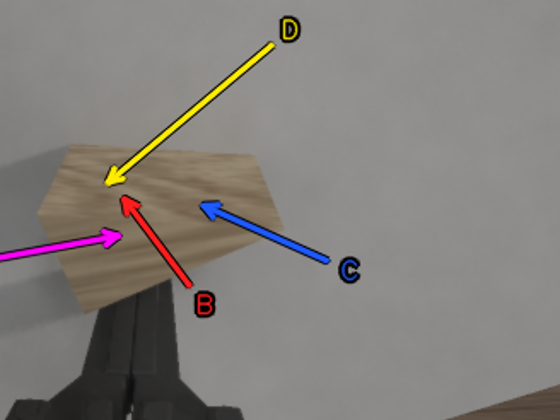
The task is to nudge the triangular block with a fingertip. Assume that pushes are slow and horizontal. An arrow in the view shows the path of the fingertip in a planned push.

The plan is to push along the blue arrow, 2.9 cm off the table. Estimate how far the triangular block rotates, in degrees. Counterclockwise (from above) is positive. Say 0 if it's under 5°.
44

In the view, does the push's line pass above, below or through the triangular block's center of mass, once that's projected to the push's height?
Above it

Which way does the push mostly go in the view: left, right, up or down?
left

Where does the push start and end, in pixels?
From (327, 260) to (203, 205)
